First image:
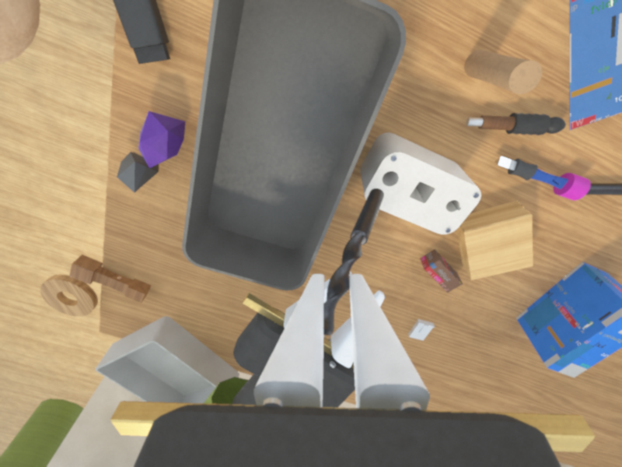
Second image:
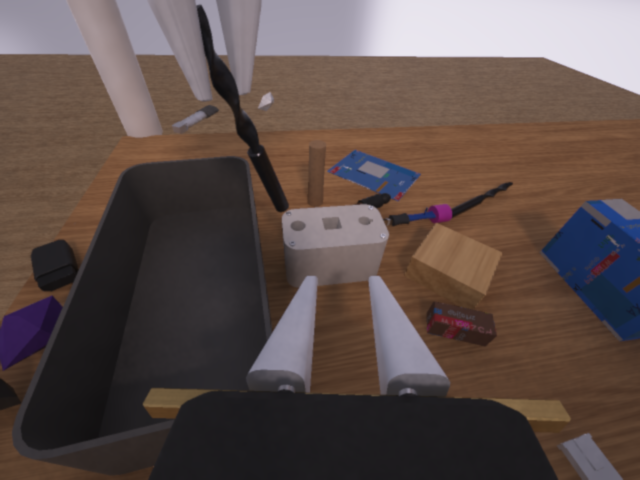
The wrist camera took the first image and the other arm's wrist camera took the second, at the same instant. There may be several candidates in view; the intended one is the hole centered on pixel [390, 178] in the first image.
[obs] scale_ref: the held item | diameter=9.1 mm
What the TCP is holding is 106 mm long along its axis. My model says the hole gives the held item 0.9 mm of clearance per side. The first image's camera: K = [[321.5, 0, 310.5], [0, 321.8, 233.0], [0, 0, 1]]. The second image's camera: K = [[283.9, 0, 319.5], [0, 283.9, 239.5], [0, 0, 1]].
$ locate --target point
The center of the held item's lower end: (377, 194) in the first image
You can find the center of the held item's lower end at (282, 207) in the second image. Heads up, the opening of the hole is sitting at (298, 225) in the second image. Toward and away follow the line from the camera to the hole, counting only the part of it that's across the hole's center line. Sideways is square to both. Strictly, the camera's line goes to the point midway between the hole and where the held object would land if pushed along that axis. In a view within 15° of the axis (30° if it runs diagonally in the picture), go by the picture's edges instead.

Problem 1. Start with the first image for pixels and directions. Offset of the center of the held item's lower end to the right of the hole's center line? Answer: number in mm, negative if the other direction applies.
-11
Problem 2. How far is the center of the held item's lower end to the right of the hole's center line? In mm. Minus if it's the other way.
-11
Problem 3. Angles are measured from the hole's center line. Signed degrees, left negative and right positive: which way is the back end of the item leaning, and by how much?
-17°
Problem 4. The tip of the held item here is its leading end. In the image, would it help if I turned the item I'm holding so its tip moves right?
No
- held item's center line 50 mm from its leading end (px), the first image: (357, 241)
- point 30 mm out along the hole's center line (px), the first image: (398, 199)
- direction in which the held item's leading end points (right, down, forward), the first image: [0.35, -0.56, 0.75]
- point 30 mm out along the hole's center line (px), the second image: (297, 191)
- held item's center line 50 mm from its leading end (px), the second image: (253, 145)
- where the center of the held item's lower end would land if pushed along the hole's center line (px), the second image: (284, 231)
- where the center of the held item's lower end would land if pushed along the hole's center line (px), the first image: (373, 179)
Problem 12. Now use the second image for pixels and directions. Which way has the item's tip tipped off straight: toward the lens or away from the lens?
Away from the lens, by 11°.
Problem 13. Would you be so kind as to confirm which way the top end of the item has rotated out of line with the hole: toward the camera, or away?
Toward
